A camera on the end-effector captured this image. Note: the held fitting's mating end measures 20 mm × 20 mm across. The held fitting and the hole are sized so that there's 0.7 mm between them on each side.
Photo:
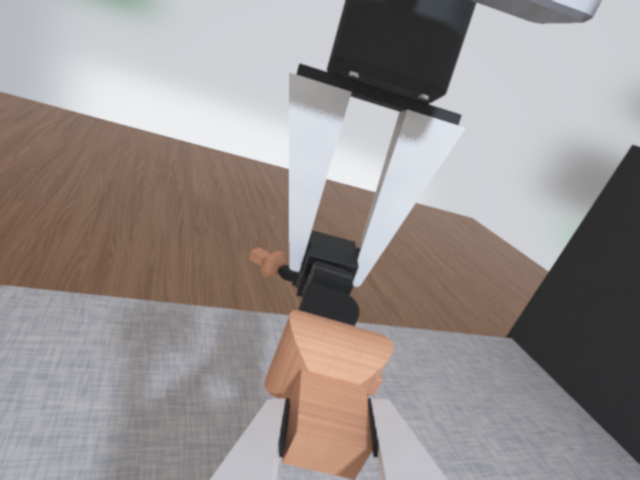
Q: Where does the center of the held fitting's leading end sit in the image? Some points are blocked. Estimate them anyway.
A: (326, 275)
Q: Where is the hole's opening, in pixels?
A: (327, 282)
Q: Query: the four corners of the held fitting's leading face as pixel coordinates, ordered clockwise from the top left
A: (319, 262), (342, 269), (334, 289), (311, 282)
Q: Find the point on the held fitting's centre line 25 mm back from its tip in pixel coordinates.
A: (326, 303)
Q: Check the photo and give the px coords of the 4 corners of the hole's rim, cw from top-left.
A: (313, 260), (352, 270), (340, 302), (302, 293)
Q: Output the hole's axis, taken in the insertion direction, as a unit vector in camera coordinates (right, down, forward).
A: [0.01, -0.45, 0.89]
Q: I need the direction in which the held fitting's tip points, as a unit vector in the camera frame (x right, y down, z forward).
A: [0.01, -0.45, 0.89]
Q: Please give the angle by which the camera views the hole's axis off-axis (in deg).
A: 33
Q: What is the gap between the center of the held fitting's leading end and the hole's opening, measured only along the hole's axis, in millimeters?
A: 1.3
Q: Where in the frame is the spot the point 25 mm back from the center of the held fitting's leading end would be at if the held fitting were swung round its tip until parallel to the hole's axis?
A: (326, 303)
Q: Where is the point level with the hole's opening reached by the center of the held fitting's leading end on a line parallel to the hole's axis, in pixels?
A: (326, 274)
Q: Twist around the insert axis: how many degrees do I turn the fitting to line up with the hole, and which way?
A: 3°, counterclockwise
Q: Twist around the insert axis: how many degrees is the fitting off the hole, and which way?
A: 3°, clockwise
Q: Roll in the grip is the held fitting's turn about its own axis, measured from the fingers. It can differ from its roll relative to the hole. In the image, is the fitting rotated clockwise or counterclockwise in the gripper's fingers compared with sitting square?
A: clockwise
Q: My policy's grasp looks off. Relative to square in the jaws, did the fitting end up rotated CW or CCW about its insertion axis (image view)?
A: CW
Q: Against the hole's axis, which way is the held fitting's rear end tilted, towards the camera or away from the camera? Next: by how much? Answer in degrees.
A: 0°
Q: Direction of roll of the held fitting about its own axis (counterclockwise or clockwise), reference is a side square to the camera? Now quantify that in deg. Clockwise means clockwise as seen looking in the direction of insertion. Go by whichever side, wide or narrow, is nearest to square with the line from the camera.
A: 19° clockwise
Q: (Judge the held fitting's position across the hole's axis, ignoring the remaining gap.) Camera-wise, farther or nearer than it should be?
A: Nearer
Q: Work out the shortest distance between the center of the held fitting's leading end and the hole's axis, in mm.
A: 4.9
